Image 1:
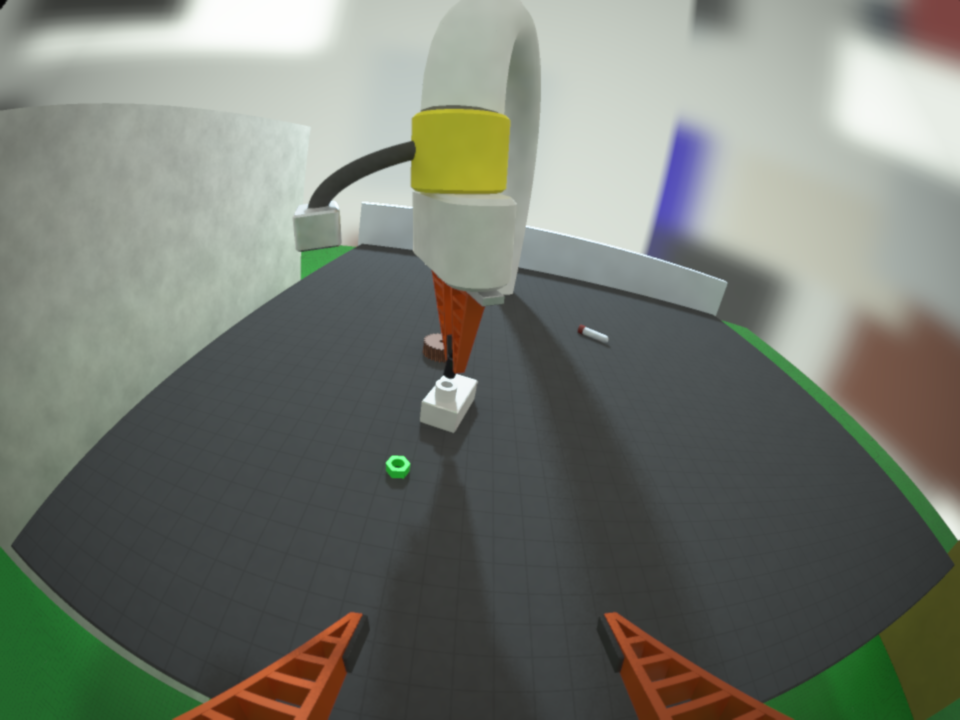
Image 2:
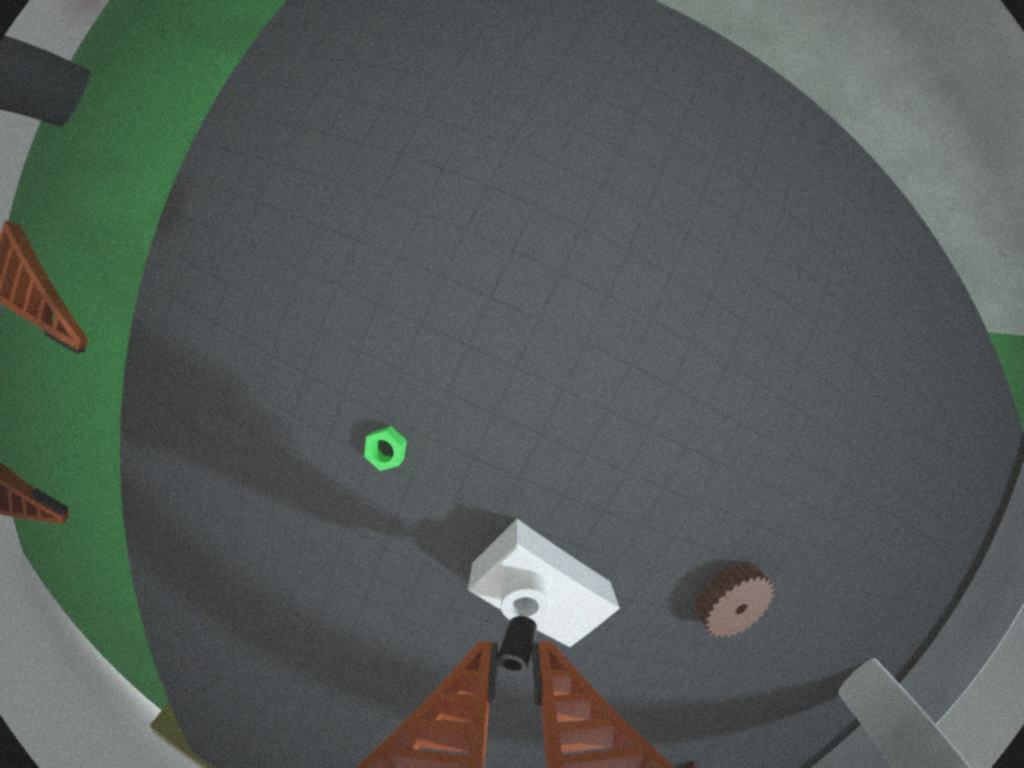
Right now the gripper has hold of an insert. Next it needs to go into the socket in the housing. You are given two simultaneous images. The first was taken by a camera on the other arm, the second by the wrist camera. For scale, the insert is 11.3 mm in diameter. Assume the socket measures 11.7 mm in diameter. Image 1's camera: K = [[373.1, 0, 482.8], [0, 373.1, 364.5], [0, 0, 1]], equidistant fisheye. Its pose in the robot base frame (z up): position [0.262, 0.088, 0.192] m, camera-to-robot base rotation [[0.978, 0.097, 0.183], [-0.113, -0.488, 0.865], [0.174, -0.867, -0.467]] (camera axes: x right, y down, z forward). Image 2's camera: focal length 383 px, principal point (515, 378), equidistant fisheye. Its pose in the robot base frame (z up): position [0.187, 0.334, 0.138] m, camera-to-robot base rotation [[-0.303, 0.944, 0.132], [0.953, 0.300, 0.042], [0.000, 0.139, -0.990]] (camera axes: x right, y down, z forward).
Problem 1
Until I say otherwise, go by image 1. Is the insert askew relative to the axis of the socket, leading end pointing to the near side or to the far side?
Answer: Far side
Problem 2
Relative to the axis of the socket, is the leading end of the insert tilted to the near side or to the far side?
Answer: Far side
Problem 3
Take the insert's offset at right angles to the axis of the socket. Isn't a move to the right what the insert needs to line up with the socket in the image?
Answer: No
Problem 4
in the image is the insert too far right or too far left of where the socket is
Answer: too far right
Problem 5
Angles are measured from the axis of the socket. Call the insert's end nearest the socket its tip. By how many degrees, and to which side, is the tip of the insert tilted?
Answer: 6° to the left
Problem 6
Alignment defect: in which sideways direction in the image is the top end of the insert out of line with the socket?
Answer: Right
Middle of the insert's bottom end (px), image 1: (449, 375)
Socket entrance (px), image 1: (446, 384)
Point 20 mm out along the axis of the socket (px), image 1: (449, 365)
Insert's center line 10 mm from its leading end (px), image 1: (451, 366)
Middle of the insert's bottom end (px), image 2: (523, 625)
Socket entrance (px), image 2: (524, 607)
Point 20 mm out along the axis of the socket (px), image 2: (526, 641)
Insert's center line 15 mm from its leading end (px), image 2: (515, 652)
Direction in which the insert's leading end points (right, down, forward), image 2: [0.20, -0.16, 0.97]
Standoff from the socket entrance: 10.5 mm
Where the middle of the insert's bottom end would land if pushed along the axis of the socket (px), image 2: (522, 608)
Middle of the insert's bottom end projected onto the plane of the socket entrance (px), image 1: (447, 385)
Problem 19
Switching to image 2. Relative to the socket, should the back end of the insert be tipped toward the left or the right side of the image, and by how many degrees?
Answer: Toward the right side, 12 degrees
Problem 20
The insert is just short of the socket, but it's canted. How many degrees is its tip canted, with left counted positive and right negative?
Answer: -12°
